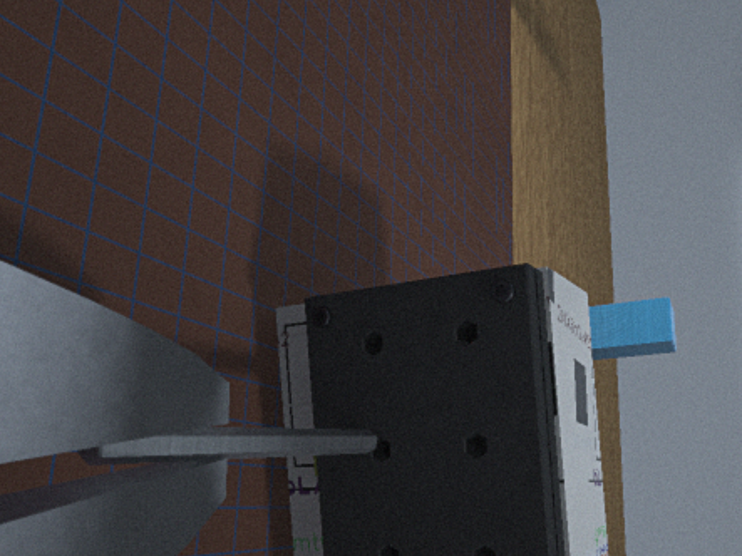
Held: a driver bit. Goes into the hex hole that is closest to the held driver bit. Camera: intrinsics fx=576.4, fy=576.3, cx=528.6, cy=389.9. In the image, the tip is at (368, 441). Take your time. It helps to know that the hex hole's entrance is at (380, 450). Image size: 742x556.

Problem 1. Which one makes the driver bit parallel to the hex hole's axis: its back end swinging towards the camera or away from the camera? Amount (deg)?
towards, 1 degree

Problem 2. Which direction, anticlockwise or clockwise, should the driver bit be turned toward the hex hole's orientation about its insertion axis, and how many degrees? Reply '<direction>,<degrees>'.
anticlockwise,8

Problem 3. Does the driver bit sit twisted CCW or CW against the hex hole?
It sits twisted 8° CW.

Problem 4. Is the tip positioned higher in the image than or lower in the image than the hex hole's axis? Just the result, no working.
higher

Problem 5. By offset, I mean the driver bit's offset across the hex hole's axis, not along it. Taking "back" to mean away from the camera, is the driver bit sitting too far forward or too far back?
too far back
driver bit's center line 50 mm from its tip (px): (167, 444)
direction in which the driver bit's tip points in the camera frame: [0.34, 0.07, 0.94]

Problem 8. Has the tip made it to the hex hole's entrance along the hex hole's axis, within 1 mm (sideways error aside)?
yes
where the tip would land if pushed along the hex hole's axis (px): (369, 441)
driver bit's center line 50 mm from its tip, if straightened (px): (174, 474)
